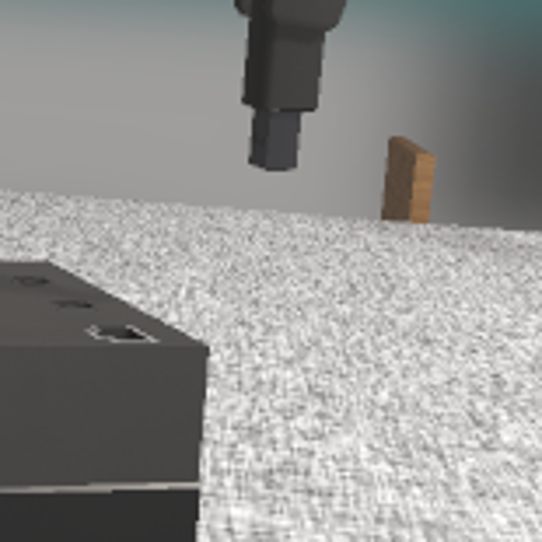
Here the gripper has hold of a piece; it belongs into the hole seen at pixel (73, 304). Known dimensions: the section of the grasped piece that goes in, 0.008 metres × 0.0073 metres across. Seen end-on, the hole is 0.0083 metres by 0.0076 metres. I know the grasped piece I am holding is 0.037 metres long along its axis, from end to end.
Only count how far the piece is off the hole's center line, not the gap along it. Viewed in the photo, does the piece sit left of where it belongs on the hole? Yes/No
No
